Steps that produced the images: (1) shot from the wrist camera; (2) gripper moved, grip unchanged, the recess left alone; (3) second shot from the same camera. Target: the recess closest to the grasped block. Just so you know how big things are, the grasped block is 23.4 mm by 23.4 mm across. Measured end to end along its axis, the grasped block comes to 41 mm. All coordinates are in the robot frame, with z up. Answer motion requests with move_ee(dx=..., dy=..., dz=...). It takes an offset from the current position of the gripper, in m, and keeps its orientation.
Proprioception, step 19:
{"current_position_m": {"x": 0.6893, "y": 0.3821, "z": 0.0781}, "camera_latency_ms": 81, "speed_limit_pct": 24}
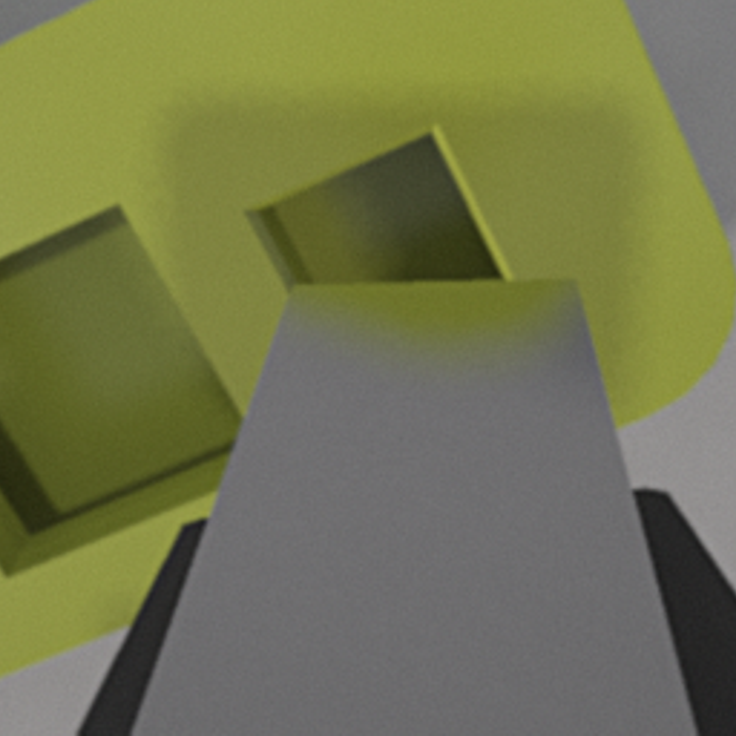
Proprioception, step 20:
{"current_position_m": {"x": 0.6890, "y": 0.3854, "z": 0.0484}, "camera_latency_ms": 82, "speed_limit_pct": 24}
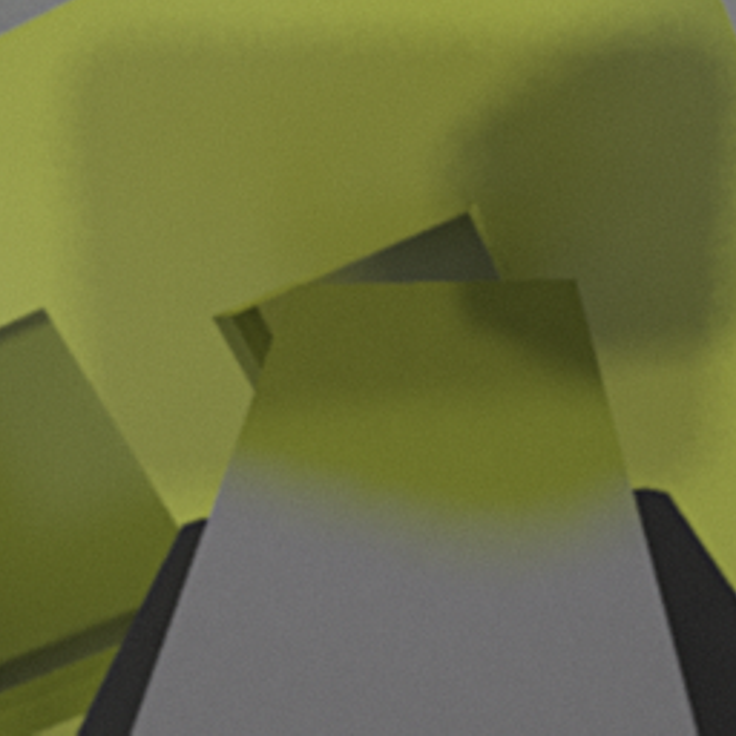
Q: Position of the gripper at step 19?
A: {"x": 0.6893, "y": 0.3821, "z": 0.0781}
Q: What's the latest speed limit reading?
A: 24%
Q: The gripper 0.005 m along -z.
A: move_ee(dx=0.0000, dy=0.0000, dz=-0.0050)
